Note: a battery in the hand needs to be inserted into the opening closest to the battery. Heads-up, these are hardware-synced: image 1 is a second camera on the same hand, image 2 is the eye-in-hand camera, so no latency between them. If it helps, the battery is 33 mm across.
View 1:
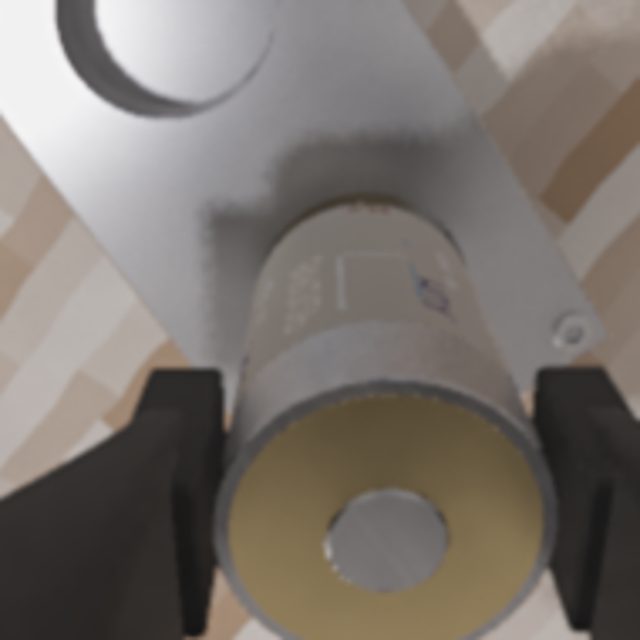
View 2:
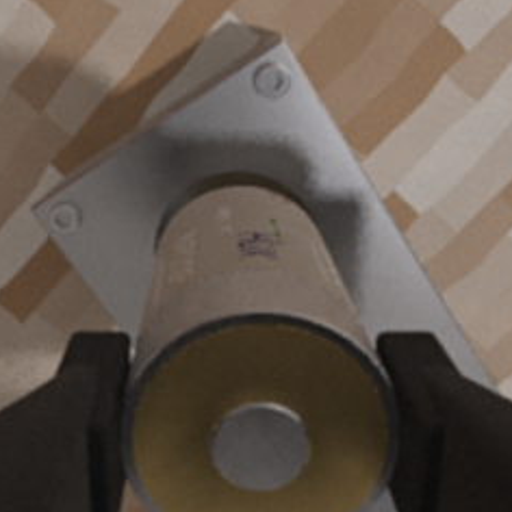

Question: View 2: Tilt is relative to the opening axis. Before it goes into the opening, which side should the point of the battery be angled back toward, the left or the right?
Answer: It should be angled back toward the right.

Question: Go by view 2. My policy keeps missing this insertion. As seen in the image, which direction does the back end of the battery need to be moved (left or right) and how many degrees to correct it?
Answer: Left, 4 degrees

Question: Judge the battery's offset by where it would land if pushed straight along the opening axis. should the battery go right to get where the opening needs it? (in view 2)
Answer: no

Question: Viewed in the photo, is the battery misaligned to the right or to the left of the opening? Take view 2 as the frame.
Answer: Right

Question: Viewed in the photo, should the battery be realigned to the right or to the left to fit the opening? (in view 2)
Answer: Left
